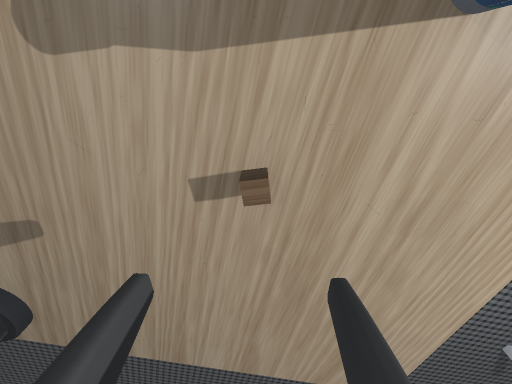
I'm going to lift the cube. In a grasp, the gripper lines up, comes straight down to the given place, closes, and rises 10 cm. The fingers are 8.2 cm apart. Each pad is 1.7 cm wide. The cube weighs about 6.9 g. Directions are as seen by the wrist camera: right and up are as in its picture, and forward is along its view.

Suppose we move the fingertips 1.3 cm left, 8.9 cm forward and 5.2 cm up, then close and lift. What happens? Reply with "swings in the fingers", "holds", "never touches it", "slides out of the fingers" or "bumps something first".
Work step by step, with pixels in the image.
Open fingertips: (183, 181) and (279, 182)
Their height above the table: 0.6 cm
Way in: clear.
The fingers overlap it by 1.6 cm from their tips.
Width at the pads: 2.1 cm
Once gripped, the pads press on it head-on.
Weight: about 6.9 g
Center of mass: (255, 186), 0.2 cm horizontally from the middle of where it's gripped
The pads can hold that.
Answer: holds
